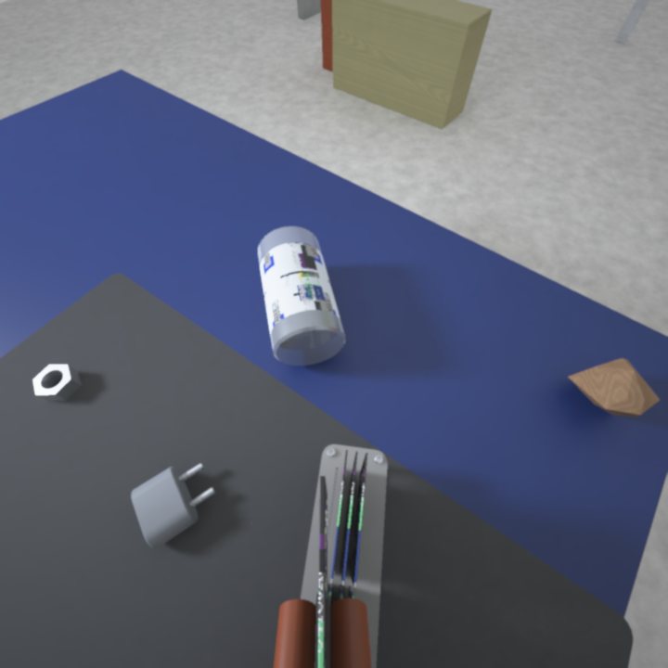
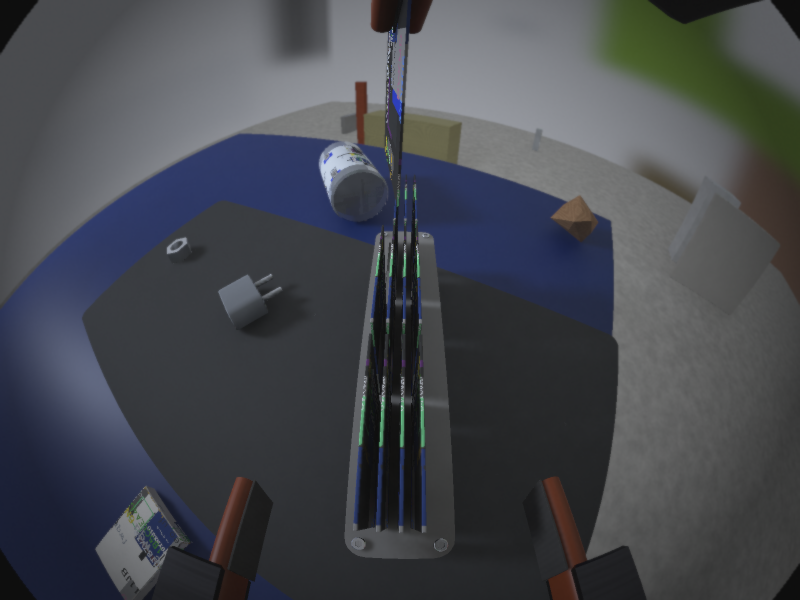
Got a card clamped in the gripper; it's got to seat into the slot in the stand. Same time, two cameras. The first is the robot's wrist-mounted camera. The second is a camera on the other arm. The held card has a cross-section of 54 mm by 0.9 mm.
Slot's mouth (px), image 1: [330, 516]
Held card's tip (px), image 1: [326, 578]
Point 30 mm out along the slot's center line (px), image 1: [329, 512]
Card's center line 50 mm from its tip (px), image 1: [324, 614]
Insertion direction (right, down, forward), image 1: [0.01, 0.52, 0.85]
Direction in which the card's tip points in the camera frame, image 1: [-0.01, 0.46, 0.89]
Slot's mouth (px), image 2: [388, 267]
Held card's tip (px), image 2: [390, 172]
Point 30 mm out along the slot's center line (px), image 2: [387, 227]
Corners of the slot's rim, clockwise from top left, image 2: [389, 243], [391, 243], [387, 298], [384, 298]
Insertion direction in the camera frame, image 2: [-0.02, 0.68, 0.73]
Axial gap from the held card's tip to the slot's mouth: 73.5 mm
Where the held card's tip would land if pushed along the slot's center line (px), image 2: [391, 295]
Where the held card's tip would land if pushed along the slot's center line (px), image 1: [330, 567]
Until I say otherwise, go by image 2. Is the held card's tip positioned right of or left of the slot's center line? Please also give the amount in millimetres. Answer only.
Right, 1.6 mm
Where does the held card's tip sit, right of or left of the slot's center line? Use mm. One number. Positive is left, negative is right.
-1.6
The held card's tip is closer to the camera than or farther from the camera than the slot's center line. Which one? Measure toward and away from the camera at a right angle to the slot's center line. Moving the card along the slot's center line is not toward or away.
Closer
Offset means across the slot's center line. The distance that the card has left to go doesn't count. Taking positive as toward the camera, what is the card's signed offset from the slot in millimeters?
+24.1 mm
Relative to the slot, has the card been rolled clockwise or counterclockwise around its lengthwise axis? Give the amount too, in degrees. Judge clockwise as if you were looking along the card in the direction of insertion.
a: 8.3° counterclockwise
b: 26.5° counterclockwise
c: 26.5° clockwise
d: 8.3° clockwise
a
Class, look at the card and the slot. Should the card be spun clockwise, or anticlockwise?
clockwise
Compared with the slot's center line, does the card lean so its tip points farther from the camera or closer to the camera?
Farther
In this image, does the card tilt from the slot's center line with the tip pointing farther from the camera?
Yes
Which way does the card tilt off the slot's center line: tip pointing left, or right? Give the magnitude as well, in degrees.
Left, 1.5°
